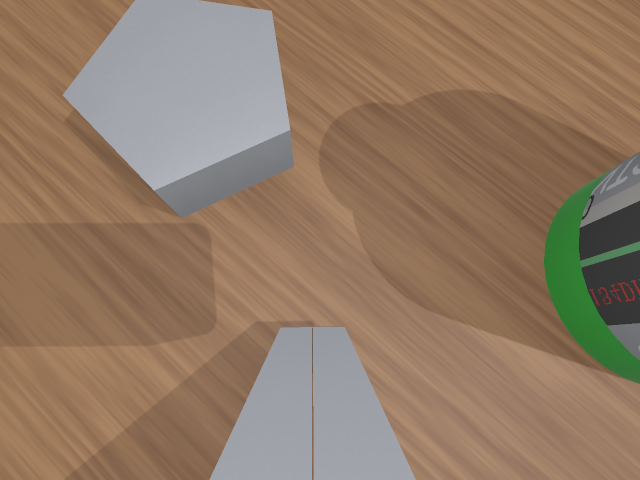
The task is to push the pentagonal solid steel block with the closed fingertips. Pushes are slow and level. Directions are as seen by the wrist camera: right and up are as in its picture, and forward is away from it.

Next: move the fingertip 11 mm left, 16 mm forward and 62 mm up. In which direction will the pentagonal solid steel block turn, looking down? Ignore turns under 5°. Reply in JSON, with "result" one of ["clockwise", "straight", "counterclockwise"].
{"result": "counterclockwise"}
